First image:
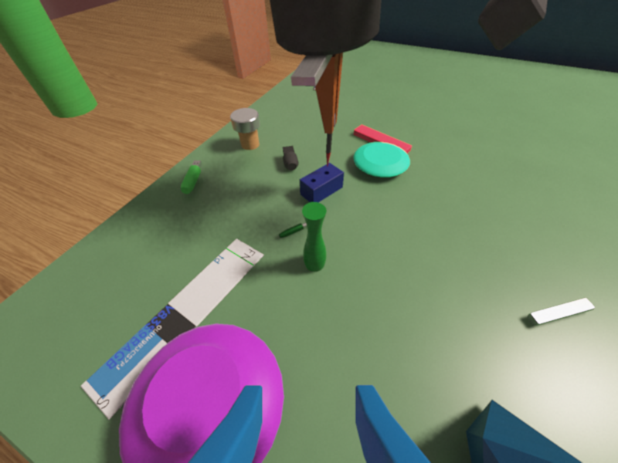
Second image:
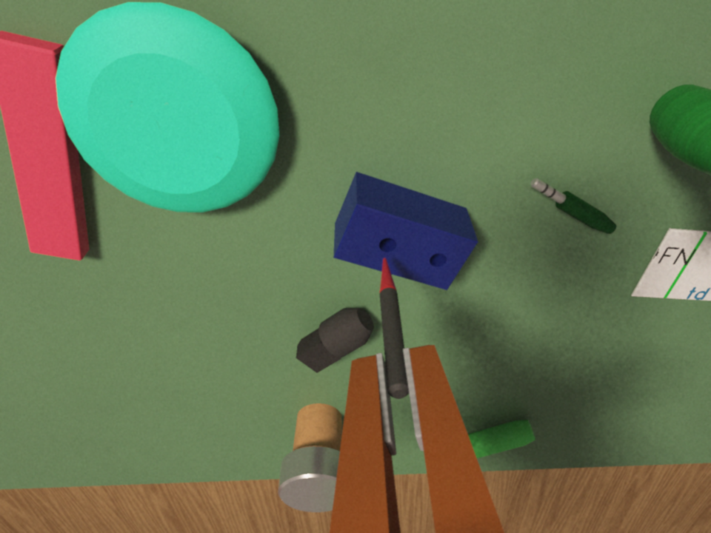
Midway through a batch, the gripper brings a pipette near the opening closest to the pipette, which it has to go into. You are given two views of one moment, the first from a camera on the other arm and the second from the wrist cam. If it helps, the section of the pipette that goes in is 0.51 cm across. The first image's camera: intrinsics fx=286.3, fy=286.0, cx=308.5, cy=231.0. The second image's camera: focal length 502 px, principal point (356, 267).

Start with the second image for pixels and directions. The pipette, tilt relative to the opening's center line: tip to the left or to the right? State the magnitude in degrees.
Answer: 0.6 deg left

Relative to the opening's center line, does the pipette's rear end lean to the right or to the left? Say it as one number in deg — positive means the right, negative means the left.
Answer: 0.6

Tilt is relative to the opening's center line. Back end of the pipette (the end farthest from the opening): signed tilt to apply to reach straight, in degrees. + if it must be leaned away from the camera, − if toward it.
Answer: 2.0°

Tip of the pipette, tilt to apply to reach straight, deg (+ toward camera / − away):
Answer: 2.0°
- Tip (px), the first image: (327, 166)
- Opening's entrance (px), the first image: (326, 172)
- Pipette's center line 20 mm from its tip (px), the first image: (328, 149)
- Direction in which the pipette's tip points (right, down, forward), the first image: [-0.01, 0.62, 0.78]
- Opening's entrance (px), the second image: (387, 245)
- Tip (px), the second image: (384, 259)
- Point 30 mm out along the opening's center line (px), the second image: (394, 307)
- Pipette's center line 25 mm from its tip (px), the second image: (390, 311)
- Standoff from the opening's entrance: 0.007 m
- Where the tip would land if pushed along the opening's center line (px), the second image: (383, 245)
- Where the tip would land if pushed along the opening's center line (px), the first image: (327, 172)

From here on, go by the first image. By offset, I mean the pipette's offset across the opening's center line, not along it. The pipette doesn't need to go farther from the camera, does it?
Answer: No, it doesn't.

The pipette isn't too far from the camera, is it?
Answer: Yes, it is.
